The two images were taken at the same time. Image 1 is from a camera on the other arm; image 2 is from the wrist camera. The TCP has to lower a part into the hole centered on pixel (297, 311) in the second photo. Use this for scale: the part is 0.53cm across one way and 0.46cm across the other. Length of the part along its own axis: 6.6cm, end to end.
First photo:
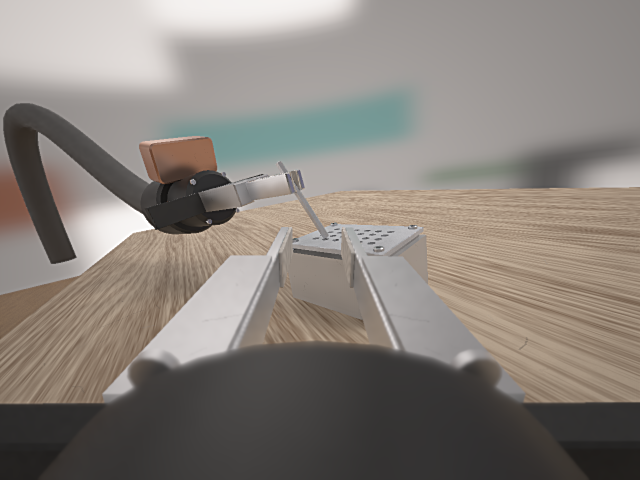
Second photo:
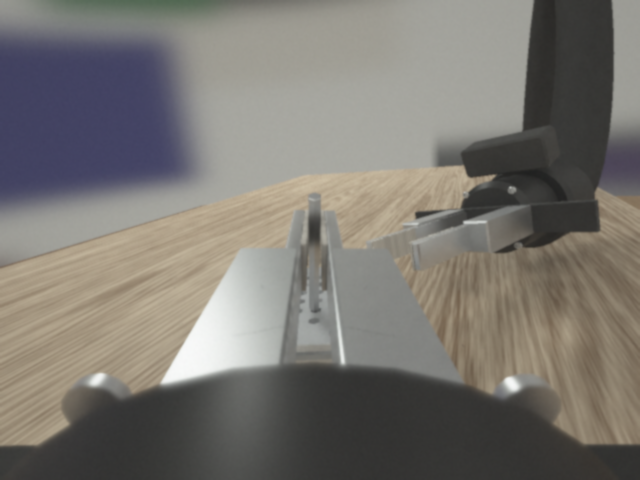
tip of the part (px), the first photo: (326, 237)
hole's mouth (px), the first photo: (332, 235)
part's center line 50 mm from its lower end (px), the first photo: (290, 181)
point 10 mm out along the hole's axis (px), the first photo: (331, 223)
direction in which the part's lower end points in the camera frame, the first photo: [0.54, 0.84, 0.04]
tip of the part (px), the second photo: (314, 307)
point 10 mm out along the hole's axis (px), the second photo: (294, 292)
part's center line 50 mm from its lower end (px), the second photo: (314, 230)
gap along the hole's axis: 1 mm
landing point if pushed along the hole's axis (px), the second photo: (314, 309)
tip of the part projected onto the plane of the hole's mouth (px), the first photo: (326, 239)
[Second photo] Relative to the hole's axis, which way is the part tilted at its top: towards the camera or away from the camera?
towards
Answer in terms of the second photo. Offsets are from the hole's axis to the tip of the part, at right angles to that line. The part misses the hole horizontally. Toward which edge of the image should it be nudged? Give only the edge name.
left
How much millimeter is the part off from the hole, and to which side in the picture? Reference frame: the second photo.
8 mm to the right
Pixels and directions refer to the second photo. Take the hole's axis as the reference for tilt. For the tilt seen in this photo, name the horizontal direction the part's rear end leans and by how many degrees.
Right, 4°
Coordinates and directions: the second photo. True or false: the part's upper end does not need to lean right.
true
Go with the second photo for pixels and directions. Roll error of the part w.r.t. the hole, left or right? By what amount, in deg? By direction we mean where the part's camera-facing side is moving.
Unclear from this view: probably between 12 degrees left and 27 degrees right. I'd look again from closer, or from another side.
